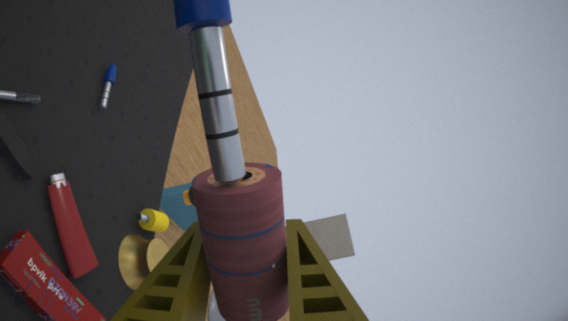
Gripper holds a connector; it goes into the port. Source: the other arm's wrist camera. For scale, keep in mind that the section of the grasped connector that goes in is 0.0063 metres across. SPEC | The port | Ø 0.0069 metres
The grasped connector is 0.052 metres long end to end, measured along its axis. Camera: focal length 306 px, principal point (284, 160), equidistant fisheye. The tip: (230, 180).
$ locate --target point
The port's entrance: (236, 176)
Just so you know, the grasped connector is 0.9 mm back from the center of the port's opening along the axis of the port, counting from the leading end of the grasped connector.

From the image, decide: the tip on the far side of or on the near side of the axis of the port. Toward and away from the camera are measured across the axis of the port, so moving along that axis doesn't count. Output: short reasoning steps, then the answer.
Tip at (230, 180), port at (236, 176)
Gap along the axis ≈ 0.9 mm
Pushed straight in, it lands at (231, 184)
Its miss has a component of 7.5 px to the near side
Scale that way ≈ 1.68 px/mm
Offset = 7.5 / 1.68 = 4.5 mm
Answer: near side

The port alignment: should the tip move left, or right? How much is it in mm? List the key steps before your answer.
Tip at (230, 180), port at (236, 176)
Gap along the axis ≈ 0.9 mm
Pushed straight in, it lands at (231, 184)
Its miss has a component of 5.8 px left
Scale that way ≈ 4.9 px/mm
Offset = 5.8 / 4.9 = 1.2 mm
Answer: 1.2 mm right

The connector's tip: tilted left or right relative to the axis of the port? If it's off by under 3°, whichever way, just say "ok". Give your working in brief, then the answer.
Tip at (230, 180)
30 mm back along its center line: (204, 26)
If it were straight, that would be at (216, 23)
The difference has a component of 12.2 px left
At about 5.47 px/mm, that's 12.2 / 5.47 = 2.2 mm
Its back end leans asin(2.2 / 30) = 4° that way, so its tip points right
Answer: right

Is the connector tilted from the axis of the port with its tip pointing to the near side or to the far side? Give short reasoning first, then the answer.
If it were straight, the connector would be seen about 70° from end-on
It's seen about 73° from end-on
Its back end leans 73 - 70 = 3° to the far side, so its tip points to the near side
Answer: near side
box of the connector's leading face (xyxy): [219, 176, 242, 184]
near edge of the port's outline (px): (237, 182)
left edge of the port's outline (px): (220, 178)
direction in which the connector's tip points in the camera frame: [0.14, 0.95, 0.26]
